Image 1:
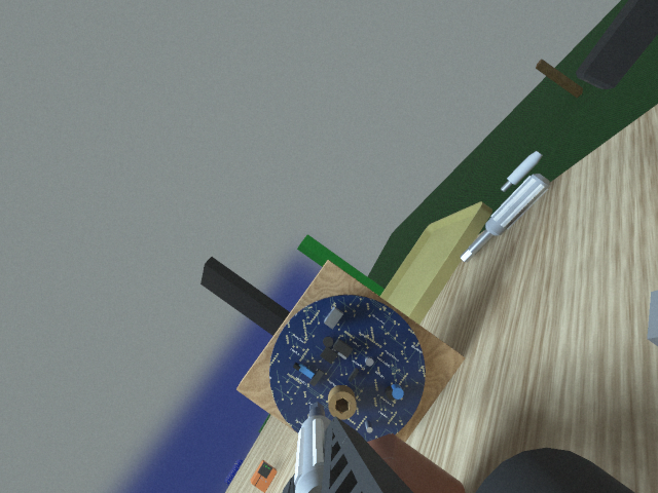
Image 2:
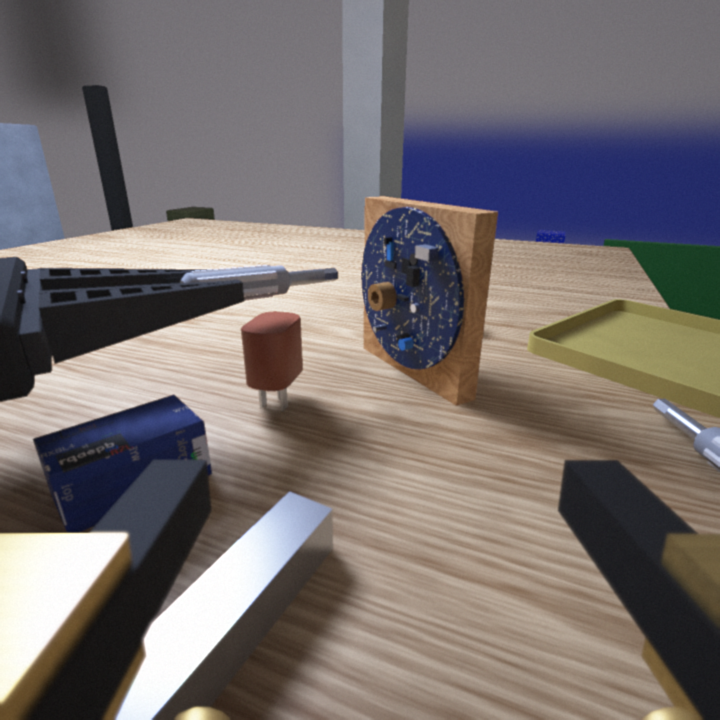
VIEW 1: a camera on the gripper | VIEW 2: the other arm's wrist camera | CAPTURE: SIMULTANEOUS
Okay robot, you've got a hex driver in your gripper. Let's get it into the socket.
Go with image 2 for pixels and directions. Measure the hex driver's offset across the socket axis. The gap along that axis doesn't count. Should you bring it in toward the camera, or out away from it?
Out away from it

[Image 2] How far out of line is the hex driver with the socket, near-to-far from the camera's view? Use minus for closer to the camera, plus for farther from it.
-4.9 mm

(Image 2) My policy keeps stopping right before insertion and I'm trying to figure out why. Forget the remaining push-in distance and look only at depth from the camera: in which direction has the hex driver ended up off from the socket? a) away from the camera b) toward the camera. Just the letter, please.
b

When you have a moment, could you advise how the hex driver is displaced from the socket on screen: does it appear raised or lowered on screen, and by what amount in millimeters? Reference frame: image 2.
Raised, 17.2 mm

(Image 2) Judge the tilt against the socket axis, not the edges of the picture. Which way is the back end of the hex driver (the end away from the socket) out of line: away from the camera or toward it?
Toward it

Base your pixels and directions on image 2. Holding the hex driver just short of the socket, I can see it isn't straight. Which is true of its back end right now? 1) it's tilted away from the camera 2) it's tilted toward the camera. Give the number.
2

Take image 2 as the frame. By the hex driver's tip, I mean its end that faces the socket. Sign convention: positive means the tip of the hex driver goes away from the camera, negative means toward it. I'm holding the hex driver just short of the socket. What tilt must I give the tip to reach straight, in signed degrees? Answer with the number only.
-9
